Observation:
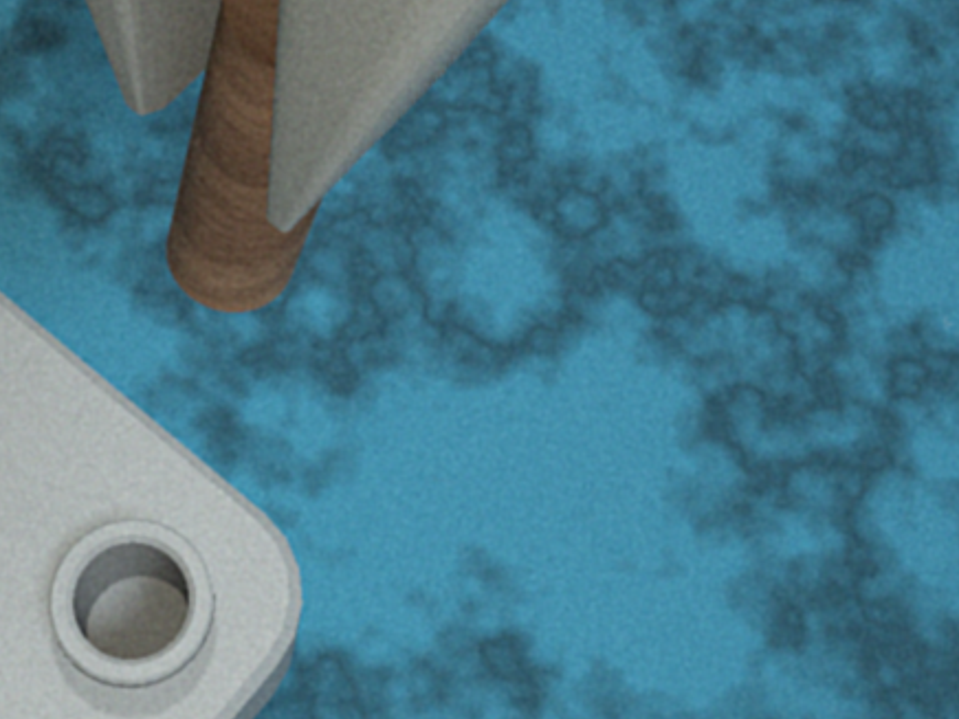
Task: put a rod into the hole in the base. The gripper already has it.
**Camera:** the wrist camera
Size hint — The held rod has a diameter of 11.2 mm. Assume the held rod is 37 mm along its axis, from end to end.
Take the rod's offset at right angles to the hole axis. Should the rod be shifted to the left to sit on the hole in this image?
Yes
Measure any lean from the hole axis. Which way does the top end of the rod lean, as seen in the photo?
Right
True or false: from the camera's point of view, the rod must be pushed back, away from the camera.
False
